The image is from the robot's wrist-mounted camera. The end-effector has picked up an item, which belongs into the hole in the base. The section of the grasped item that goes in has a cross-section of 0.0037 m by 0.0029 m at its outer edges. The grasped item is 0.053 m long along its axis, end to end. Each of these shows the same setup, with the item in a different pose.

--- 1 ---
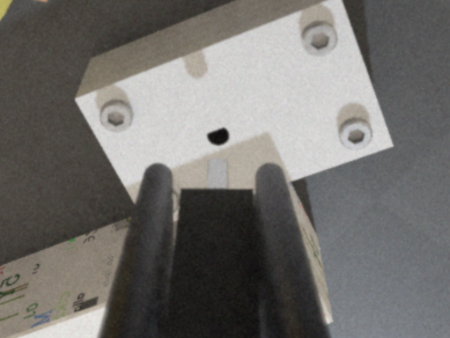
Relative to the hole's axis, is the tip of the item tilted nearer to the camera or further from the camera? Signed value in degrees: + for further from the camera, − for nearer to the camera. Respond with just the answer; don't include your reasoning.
1
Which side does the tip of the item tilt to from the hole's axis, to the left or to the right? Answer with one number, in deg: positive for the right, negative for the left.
1
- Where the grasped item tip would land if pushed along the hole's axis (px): [218, 141]

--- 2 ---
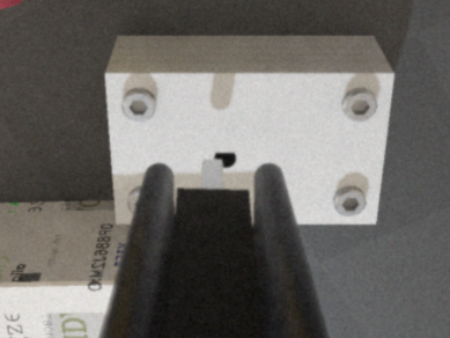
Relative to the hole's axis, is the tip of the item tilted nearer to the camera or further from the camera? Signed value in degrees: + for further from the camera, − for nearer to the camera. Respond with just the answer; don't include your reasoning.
0
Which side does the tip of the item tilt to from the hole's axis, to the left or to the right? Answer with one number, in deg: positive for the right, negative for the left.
0
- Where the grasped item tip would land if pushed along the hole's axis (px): [212, 149]

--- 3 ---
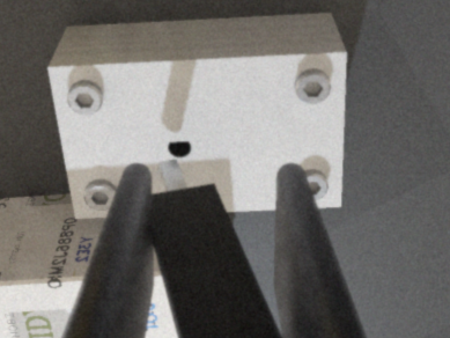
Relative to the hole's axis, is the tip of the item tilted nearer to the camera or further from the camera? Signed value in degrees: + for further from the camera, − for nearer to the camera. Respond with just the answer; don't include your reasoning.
3
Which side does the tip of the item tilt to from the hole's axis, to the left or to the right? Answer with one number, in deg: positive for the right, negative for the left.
-13
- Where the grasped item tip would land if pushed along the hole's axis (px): [169, 154]

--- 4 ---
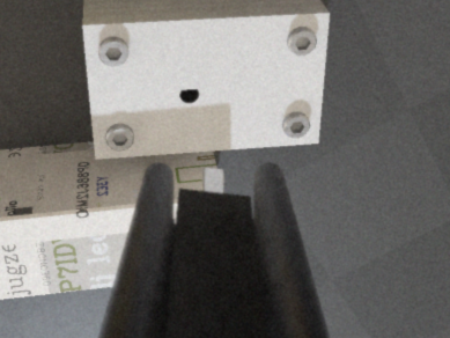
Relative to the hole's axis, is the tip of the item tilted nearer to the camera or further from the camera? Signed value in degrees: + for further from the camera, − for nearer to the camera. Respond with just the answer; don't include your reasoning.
10
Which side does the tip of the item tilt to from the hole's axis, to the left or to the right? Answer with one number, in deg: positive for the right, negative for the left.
6
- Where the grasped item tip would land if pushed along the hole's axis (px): [194, 94]
